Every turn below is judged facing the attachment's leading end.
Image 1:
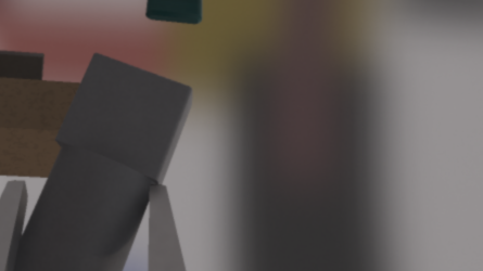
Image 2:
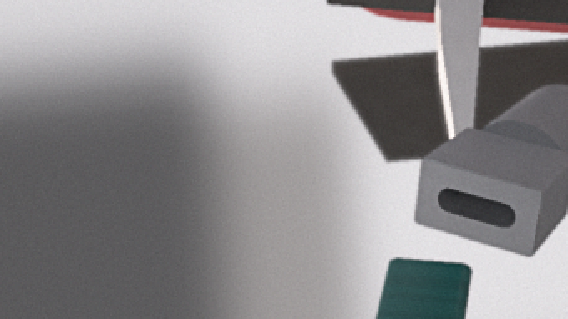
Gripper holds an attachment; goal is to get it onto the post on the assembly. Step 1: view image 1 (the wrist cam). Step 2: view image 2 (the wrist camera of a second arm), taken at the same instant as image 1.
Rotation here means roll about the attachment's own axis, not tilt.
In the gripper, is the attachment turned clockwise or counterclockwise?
Clockwise
